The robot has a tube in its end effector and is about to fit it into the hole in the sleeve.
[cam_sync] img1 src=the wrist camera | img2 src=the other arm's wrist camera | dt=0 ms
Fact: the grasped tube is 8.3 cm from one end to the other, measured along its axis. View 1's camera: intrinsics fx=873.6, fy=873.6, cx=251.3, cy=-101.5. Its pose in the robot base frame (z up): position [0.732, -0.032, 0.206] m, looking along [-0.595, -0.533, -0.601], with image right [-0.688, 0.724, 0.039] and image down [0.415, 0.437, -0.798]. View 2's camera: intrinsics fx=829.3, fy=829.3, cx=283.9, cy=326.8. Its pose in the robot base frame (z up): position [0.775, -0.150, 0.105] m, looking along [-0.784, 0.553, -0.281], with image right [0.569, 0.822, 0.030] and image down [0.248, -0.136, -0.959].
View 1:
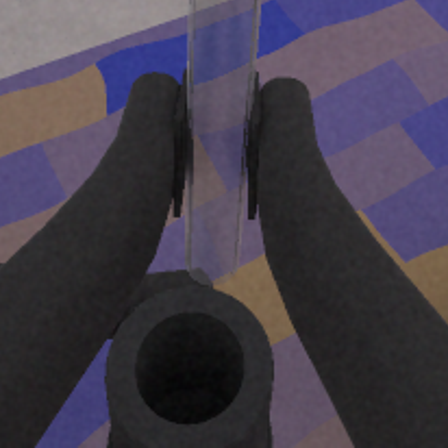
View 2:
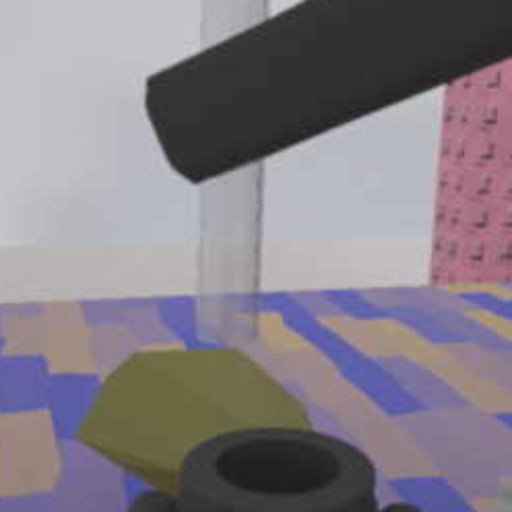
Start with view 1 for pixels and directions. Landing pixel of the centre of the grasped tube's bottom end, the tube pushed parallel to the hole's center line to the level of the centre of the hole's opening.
(210, 314)
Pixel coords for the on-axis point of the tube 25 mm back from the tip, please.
(216, 169)
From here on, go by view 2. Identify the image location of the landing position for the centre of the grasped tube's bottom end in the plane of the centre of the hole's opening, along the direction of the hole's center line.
(226, 449)
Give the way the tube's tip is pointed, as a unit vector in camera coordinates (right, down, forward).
[-0.04, 0.96, 0.27]
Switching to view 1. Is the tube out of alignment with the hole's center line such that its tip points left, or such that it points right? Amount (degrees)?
Left, 0.9°
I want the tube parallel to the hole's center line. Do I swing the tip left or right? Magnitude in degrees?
Right, 0.9°
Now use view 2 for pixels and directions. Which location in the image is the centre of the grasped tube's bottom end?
(227, 337)
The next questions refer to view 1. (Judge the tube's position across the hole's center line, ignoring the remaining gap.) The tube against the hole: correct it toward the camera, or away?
toward the camera
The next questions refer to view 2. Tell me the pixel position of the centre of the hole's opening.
(278, 464)
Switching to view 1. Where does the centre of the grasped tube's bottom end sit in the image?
(212, 259)
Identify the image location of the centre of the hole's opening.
(190, 365)
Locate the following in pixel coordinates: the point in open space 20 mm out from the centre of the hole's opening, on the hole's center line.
(189, 305)
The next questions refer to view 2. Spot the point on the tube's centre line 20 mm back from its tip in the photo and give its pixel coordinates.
(230, 202)
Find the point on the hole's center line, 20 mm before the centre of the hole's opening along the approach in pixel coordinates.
(282, 337)
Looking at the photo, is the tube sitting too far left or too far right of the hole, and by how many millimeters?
Too far left, 8.0 mm
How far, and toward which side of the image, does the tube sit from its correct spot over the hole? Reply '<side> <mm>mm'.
left 8.0mm
